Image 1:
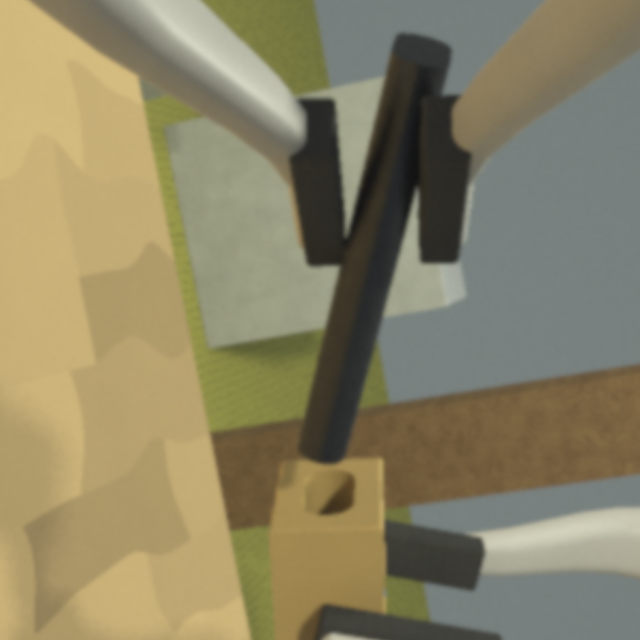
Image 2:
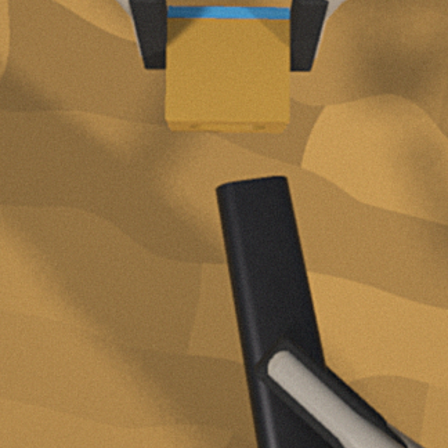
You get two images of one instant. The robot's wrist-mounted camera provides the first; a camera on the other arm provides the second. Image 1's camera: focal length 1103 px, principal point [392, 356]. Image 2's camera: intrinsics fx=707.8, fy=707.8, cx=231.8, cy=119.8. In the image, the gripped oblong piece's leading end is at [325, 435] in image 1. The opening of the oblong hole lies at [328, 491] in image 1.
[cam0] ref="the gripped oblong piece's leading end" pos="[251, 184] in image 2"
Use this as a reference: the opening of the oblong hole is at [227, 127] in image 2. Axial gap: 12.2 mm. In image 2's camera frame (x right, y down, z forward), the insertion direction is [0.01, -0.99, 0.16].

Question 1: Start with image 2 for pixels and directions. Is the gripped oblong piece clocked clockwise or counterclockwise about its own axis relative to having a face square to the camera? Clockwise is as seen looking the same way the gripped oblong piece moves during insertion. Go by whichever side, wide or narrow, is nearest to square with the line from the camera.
clockwise

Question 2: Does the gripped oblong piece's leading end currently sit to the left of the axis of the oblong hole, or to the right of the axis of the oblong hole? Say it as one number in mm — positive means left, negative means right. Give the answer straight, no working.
-5.3

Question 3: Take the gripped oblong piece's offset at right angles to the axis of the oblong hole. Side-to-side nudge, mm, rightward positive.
-5.3 mm

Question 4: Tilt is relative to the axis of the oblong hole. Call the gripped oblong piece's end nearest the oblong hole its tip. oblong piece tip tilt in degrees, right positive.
-10

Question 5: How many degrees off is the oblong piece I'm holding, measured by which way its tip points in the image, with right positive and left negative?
-10°

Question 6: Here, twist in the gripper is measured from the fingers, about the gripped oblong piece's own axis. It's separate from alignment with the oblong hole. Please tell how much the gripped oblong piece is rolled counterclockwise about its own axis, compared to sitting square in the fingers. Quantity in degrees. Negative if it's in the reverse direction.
-6

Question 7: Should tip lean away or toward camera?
toward

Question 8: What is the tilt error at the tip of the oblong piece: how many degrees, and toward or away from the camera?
15° away from the camera

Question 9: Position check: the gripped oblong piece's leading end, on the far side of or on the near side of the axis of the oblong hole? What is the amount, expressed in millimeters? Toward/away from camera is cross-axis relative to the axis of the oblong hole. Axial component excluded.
0.0 mm

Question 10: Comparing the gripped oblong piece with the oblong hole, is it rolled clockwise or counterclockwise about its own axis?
clockwise
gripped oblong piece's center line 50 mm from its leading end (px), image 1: [402, 127]
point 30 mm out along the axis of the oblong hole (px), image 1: [321, 314]
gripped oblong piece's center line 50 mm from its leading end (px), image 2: [299, 440]
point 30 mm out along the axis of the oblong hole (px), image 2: [225, 270]
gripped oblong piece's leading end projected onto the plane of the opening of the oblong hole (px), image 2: [251, 127]
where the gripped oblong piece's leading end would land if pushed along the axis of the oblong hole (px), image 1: [328, 506]

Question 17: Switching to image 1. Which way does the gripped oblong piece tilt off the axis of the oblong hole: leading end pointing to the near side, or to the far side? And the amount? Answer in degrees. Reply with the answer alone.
far side, 11°

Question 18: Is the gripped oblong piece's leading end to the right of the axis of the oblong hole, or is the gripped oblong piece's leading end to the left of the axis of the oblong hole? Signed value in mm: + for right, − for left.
-0.2
